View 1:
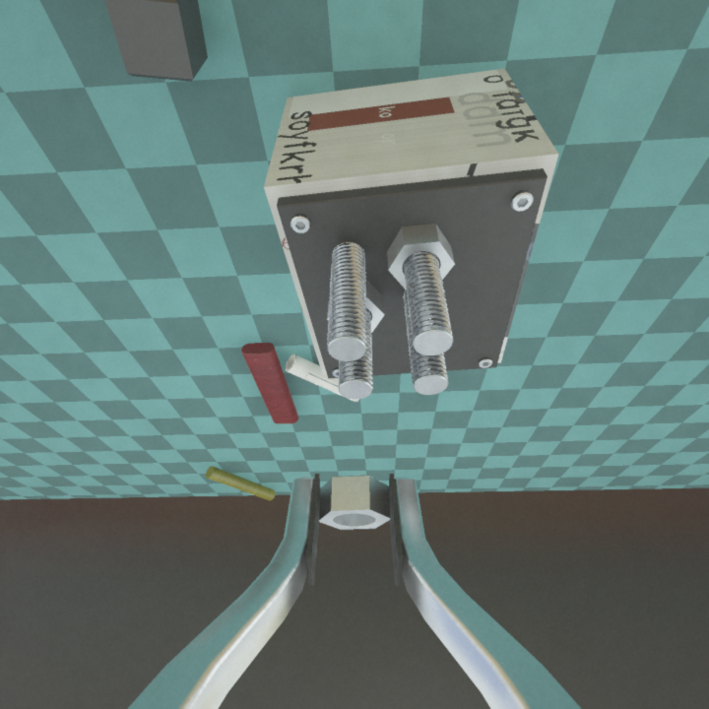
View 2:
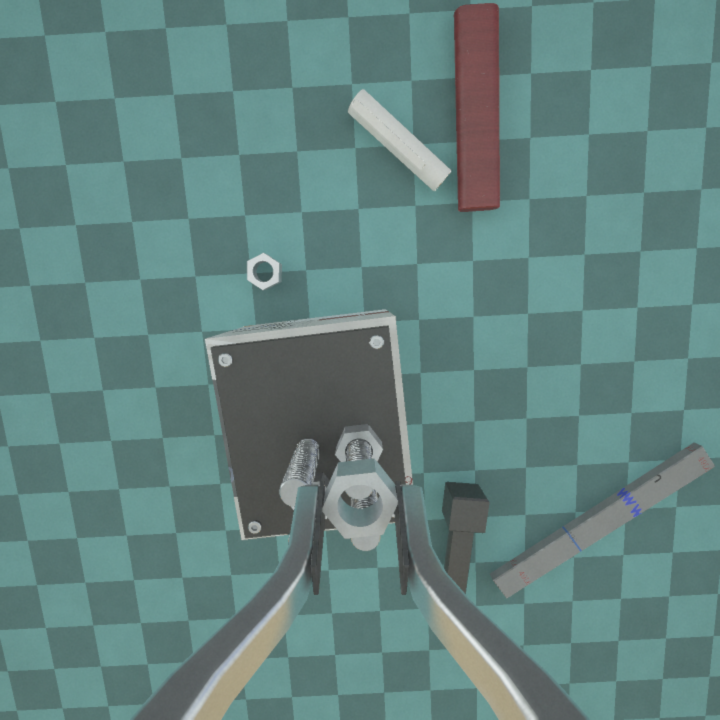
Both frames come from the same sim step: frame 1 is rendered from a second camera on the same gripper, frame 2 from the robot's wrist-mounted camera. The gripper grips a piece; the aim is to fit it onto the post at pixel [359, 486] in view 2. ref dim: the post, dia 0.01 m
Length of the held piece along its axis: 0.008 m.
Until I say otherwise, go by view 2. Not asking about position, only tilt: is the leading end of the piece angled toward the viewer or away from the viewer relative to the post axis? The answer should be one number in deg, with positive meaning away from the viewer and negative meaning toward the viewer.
0.0
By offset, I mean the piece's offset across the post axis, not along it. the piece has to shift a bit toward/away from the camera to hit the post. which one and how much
away, 11 mm
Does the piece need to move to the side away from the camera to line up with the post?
Yes
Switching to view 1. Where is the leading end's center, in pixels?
(354, 486)
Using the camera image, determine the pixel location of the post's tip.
(355, 390)
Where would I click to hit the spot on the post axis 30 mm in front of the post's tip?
(355, 499)
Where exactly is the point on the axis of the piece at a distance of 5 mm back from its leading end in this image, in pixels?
(354, 506)
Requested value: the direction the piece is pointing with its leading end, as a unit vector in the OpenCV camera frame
[0.00, -0.79, 0.61]
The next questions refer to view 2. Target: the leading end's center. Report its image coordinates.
(360, 489)
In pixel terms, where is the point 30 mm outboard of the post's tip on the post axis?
(359, 543)
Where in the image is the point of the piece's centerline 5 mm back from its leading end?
(360, 498)
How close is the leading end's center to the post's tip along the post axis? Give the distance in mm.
23 mm
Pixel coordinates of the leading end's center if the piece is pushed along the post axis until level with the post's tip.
(359, 453)
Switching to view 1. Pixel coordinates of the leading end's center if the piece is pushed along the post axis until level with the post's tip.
(354, 410)
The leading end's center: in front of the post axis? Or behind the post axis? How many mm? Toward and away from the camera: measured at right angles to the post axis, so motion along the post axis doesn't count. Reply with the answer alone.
behind, 11 mm
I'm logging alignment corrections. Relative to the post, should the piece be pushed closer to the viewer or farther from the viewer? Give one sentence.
It should be pushed closer to the viewer.
